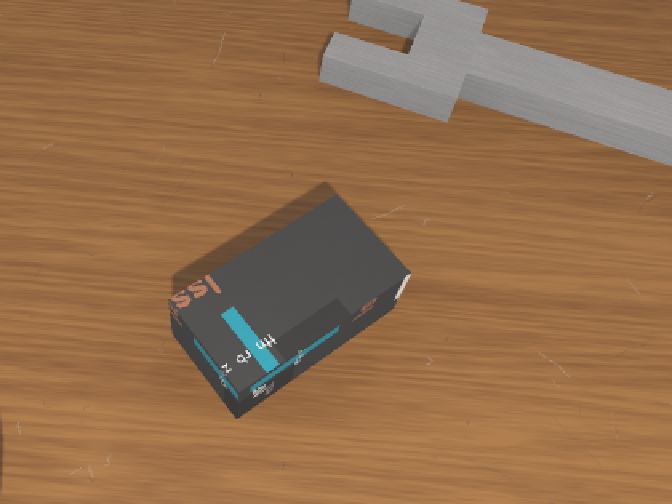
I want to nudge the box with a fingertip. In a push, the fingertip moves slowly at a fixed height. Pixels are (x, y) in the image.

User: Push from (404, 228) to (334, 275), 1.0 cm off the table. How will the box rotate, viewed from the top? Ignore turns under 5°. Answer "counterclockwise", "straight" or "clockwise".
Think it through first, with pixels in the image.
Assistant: In the image, it goes mostly left.
The center of mass is at (287, 304). Projected to the push's height, it's at (286, 308).
The push's line passes through the center of mass.
Pushing left, through the center of mass, slides it with almost no turn.
Answer: straight
